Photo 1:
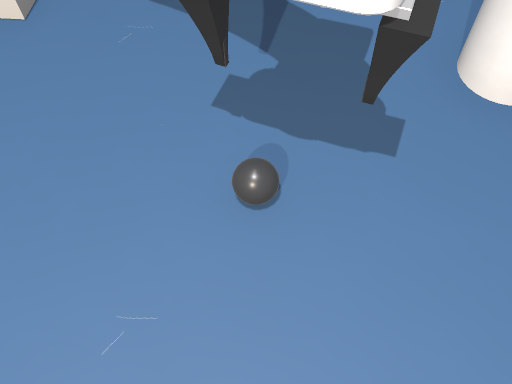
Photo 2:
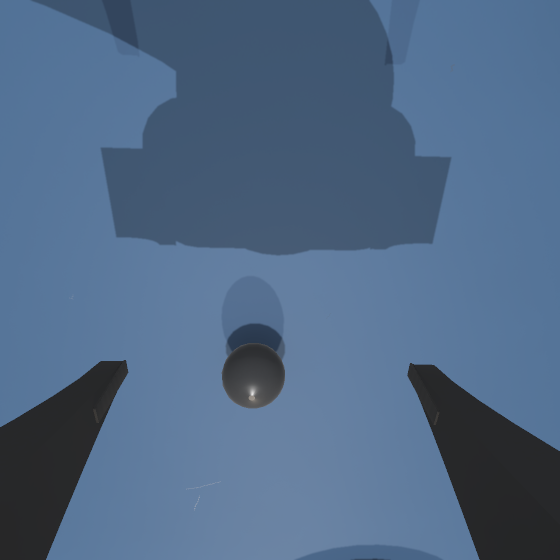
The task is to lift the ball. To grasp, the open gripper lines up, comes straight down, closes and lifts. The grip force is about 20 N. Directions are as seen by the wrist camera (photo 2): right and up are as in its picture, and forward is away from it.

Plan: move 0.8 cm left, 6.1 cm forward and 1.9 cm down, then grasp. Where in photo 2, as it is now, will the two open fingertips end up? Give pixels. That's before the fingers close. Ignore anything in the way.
(167, 374) and (344, 376)

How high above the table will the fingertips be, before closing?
1.7 cm

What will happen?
It's held firmly, and lifts cleanly.

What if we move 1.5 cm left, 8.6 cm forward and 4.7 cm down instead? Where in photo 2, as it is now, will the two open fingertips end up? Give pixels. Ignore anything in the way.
(169, 412) and (323, 413)

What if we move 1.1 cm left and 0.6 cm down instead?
(90, 386) and (371, 388)

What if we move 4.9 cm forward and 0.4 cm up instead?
(176, 329) and (367, 331)
